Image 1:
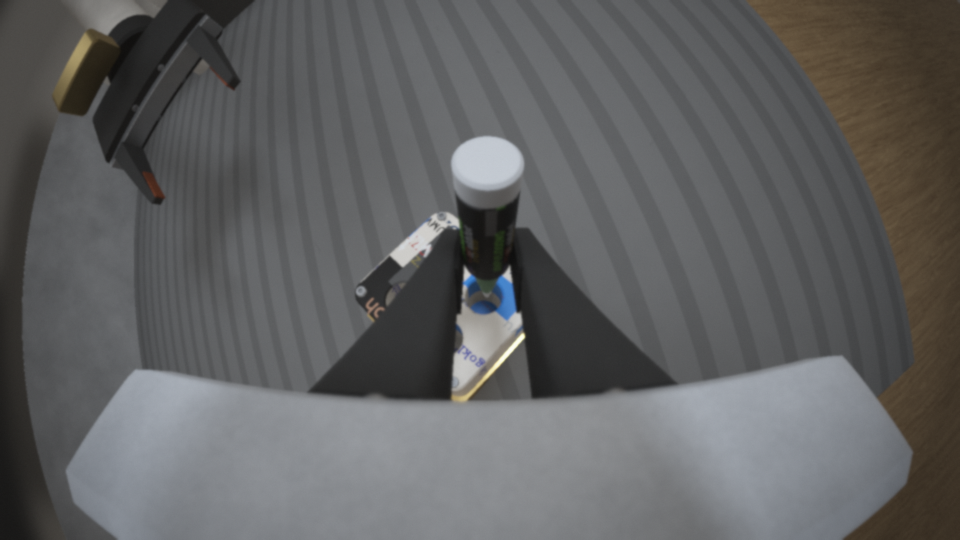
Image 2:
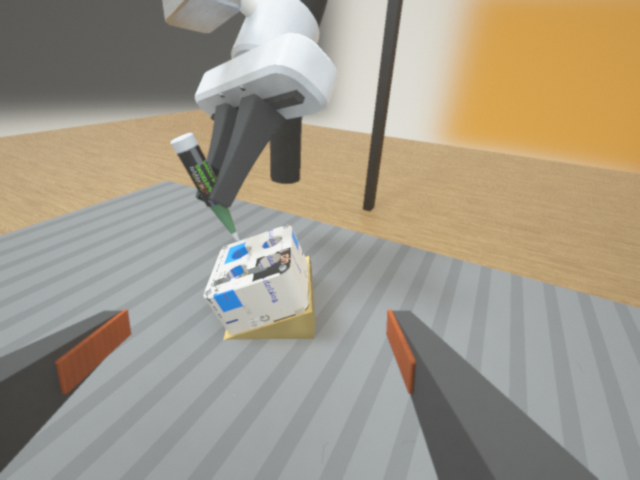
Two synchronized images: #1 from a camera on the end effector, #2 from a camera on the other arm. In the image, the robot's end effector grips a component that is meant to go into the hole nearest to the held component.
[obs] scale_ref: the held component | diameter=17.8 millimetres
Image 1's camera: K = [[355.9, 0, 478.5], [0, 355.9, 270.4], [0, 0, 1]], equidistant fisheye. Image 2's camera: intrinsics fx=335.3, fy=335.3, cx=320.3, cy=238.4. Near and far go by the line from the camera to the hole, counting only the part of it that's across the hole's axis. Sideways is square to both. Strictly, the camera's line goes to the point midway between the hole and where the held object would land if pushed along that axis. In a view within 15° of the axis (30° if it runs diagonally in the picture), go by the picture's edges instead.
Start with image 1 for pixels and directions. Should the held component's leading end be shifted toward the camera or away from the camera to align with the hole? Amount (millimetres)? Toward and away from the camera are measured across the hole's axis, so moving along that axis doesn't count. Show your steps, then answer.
Image 1: leading end at (486, 295), hole at (483, 295)
Image 2: leading end at (238, 241), hole at (241, 252)
Let g be the gap along the axis, d the offset away from image 1's camera, and s the offset to the right in image 1
s ≈ 1.6 mm
In image 1 it looks -0.1 mm out along the axis: 0.34 g + 0.94 d - 0.01 s = -0.1
In image 2 it looks 9.0 mm out along the axis: 0.91 g - 0.15 d + 0.39 s = 9.0
Solving: g = 8.7 mm, d = -3.2 mm
=> away, 3.2 mm

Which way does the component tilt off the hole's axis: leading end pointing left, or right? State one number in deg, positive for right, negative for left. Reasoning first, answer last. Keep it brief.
Leading end at (486, 295)
50 mm back along its center line: (487, 247)
If it were straight, that would be at (487, 247)
The difference has a component of 0.1 px right
At about 2.82 px/mm, that's 0.1 / 2.82 = 0.0 mm
Its back end leans asin(0.0 / 50) = 0° that way
=> 0

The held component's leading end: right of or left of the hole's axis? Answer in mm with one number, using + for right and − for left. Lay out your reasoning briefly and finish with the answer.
Leading end at (486, 295), hole at (483, 295)
Gap along the axis ≈ 8.8 mm
Pushed straight in, it lands at (486, 301)
Its miss has a component of 3.1 px right
Scale that way ≈ 1.97 px/mm
Offset = 3.1 / 1.97 = 1.6 mm
=> 1.6
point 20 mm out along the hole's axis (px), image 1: (483, 281)
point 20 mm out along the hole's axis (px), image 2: (230, 233)
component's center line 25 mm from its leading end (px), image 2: (225, 218)
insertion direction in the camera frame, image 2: [0.33, 0.82, 0.47]
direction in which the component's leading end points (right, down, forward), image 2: [0.33, 0.82, 0.47]
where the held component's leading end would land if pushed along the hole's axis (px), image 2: (243, 249)
